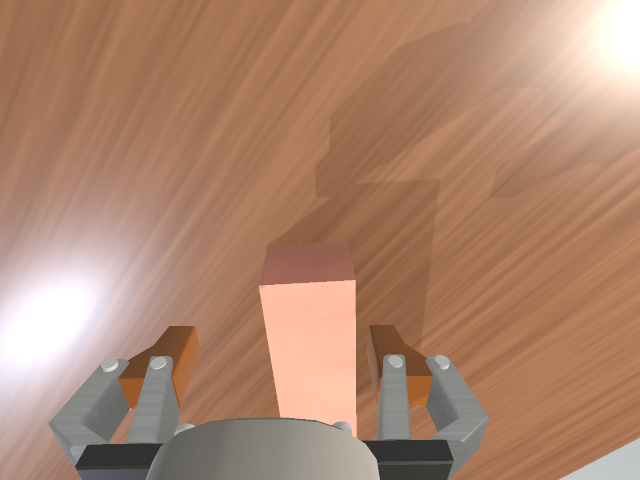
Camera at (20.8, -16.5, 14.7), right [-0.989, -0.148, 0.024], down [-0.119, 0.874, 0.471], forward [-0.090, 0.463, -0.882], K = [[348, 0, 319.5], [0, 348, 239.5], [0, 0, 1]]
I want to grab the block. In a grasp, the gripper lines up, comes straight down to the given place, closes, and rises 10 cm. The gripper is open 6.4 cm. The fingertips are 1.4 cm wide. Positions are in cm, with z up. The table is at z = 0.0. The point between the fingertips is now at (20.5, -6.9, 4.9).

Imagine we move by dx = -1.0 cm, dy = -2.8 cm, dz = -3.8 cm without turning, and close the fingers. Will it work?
No.

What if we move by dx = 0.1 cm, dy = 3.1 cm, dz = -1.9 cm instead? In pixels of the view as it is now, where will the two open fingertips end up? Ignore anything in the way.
(209, 359) and (346, 359)

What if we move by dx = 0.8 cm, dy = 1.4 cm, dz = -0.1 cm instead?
(179, 361) and (341, 360)

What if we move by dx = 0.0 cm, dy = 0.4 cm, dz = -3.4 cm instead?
(218, 293) and (355, 293)
